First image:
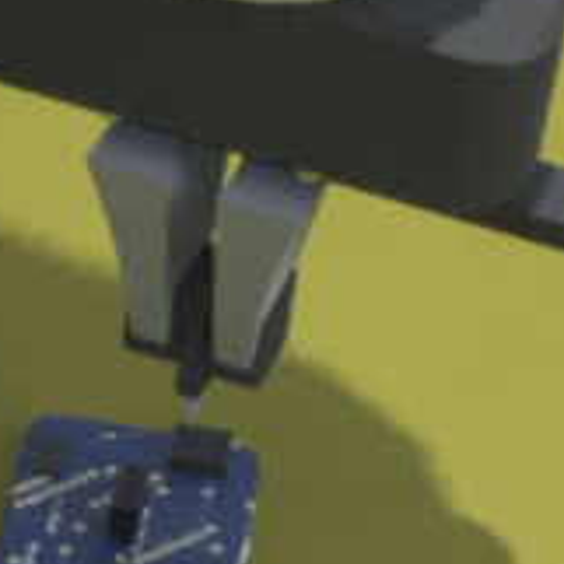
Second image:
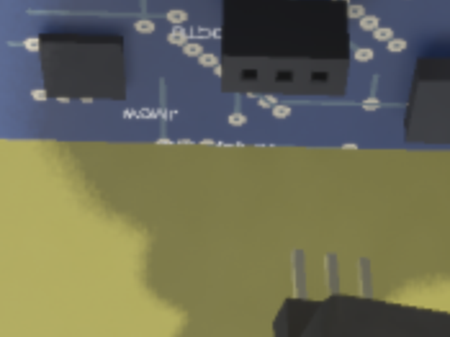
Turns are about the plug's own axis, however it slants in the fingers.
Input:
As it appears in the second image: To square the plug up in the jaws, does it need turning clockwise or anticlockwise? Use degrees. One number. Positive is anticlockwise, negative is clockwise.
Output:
0.0
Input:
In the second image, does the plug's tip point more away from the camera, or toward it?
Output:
Away
